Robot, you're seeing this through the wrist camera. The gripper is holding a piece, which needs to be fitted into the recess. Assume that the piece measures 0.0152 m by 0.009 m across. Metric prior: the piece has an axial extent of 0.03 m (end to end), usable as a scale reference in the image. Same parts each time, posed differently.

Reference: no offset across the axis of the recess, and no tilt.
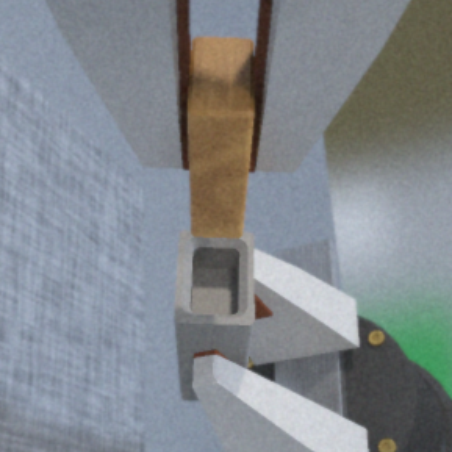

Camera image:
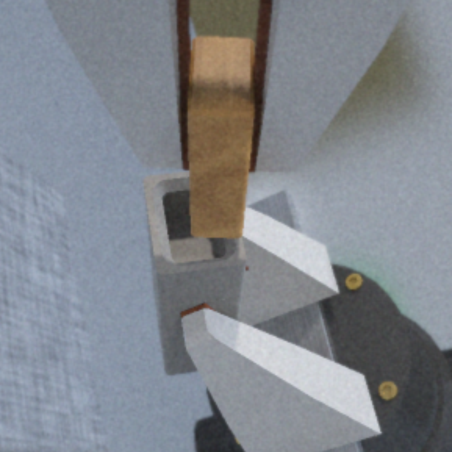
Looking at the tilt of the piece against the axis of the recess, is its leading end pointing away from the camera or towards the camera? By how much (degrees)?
Away, 1°
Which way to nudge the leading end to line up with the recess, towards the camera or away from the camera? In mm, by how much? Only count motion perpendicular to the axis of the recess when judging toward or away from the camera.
Away, 1 mm
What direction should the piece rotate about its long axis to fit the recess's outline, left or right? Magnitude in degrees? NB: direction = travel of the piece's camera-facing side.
Right, 11°
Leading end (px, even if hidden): (217, 203)
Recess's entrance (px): (193, 218)
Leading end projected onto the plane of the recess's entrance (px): (216, 225)

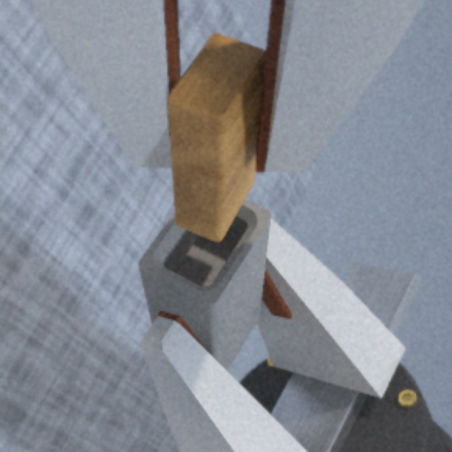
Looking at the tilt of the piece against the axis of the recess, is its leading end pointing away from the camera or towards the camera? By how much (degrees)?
Towards, 2°
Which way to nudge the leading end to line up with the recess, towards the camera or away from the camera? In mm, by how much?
Towards, 3 mm
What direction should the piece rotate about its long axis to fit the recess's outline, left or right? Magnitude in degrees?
Left, 4°
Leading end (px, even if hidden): (215, 203)
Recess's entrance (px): (206, 238)
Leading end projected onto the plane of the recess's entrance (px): (215, 225)

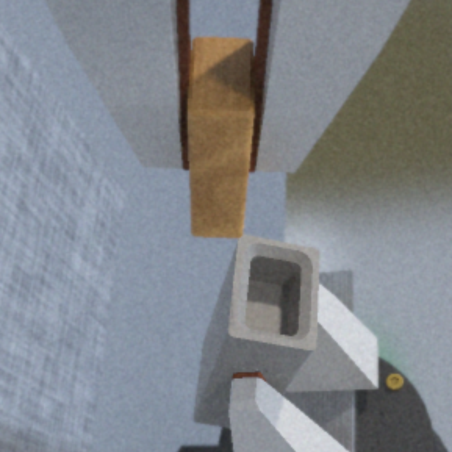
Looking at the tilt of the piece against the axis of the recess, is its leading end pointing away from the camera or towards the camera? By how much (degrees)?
Away, 4°
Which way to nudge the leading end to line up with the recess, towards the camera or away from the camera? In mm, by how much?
Towards, 5 mm
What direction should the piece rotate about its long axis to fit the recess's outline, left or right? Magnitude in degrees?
Left, 5°
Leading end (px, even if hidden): (217, 203)
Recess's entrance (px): (276, 290)
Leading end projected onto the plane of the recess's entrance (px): (208, 239)

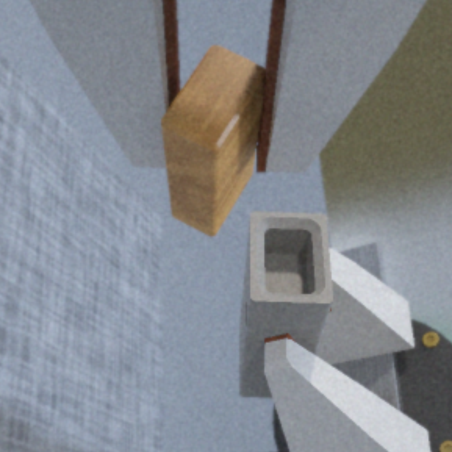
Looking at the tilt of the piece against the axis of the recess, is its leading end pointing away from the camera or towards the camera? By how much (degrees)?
Away, 14°
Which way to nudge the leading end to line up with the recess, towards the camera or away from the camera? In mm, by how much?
Away, 3 mm
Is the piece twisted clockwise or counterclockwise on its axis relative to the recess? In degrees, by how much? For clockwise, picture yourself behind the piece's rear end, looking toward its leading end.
Clockwise, 27°
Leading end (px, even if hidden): (212, 194)
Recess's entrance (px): (290, 255)
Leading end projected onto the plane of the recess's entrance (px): (211, 257)

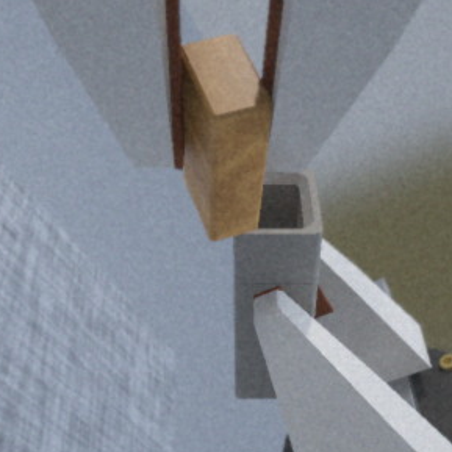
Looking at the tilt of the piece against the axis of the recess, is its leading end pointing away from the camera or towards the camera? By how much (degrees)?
Away, 20°
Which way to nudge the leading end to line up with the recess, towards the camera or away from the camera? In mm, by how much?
Away, 10 mm
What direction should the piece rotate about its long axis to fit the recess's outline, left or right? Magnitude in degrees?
Left, 21°
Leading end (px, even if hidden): (220, 203)
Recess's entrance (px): (275, 199)
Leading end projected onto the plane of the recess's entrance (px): (220, 229)

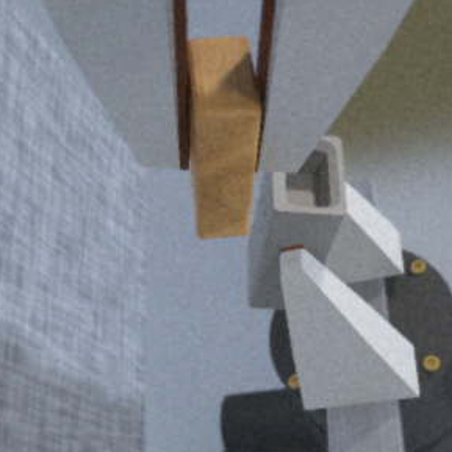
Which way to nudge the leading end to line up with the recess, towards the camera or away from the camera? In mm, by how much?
Away, 30 mm
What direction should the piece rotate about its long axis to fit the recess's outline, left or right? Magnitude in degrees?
Left, 8°
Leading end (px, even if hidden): (218, 203)
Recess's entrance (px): (308, 172)
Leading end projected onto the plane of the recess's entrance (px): (210, 265)

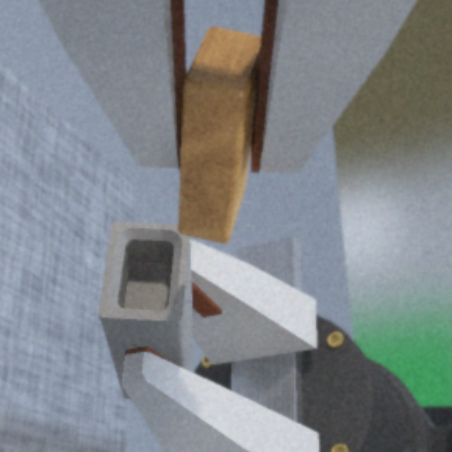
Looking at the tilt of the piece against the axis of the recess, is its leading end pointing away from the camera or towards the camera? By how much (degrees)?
Towards, 9°
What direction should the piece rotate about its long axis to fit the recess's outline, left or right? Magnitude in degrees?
Right, 11°
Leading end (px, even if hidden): (212, 210)
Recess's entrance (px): (145, 269)
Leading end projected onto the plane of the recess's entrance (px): (211, 270)
